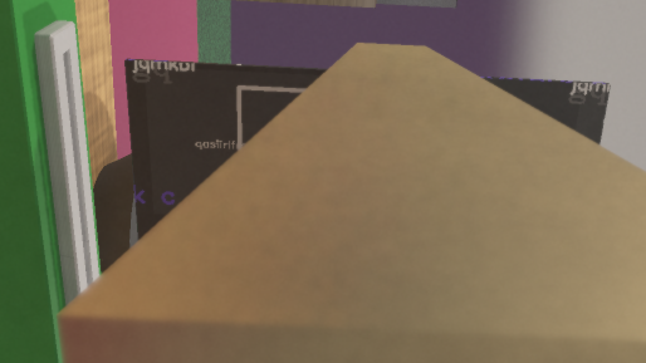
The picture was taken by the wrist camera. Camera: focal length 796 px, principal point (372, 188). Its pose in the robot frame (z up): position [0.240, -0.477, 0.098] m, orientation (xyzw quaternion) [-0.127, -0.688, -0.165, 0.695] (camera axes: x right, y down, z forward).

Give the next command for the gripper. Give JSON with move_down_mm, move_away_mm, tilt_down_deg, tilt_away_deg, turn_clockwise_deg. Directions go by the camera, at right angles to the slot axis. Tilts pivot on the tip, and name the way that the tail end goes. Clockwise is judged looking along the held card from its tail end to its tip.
{"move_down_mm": 0.2, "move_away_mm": 0.4, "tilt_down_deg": 0, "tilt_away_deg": 0, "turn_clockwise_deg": 0}
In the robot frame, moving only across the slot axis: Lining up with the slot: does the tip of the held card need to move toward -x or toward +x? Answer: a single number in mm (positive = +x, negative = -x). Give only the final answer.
-0.3
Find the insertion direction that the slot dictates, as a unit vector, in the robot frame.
[0.00, 0.00, -1.00]
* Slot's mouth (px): (81, 196)
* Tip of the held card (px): (135, 198)
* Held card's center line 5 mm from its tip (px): (161, 199)
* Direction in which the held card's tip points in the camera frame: [-1.00, -0.05, -0.02]
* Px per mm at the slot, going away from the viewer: 1.8
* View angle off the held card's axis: 75°
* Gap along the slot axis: 10.2 mm
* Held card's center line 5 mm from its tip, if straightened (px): (161, 199)
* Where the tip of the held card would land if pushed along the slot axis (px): (80, 195)
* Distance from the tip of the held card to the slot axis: 0.4 mm
